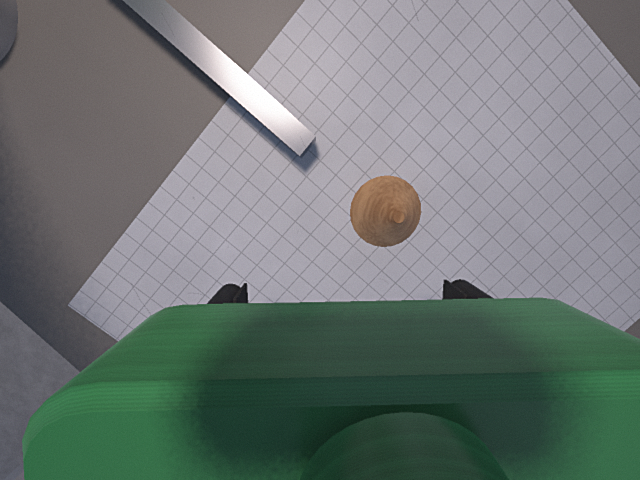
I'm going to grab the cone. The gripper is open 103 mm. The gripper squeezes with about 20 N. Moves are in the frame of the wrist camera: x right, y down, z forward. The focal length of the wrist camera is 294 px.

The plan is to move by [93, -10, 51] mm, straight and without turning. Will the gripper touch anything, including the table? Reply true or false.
false
